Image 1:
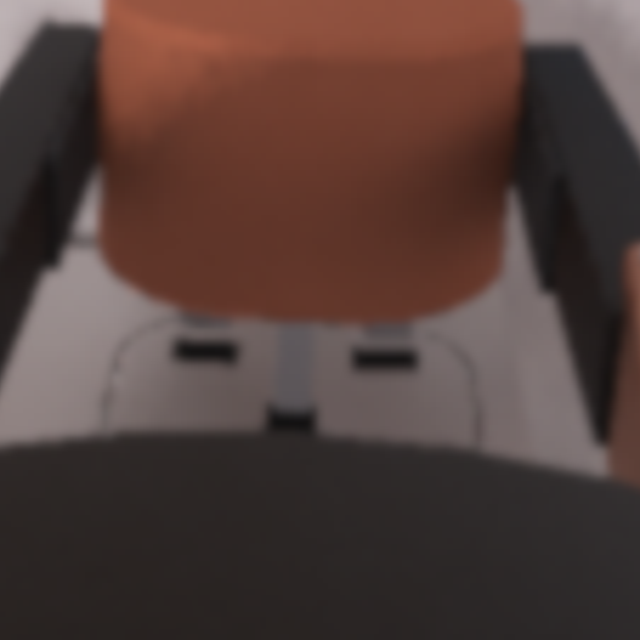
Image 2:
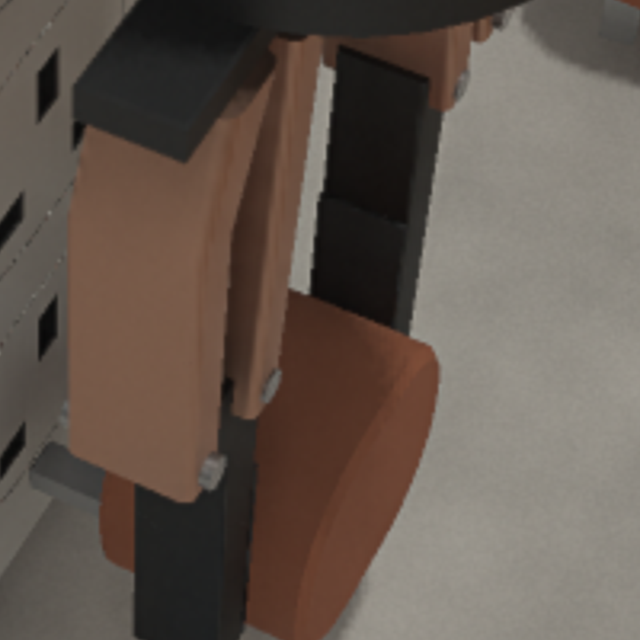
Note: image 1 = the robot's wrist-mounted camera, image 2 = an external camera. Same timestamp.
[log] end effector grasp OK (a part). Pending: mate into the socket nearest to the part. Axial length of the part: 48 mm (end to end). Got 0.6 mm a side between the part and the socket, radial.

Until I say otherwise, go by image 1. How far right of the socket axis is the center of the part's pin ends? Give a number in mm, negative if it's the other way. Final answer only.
0.0
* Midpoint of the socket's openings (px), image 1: (292, 394)
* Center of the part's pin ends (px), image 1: (294, 364)
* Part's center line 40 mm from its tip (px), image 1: (310, 58)
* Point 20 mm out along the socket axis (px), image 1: (300, 250)
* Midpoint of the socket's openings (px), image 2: (48, 359)
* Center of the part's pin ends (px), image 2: (74, 370)
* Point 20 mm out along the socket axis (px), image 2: (169, 412)
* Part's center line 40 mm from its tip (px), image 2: (322, 477)
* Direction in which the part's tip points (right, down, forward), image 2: [-0.87, -0.35, 0.35]
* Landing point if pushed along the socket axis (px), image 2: (48, 359)
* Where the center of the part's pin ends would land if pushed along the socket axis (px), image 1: (292, 394)
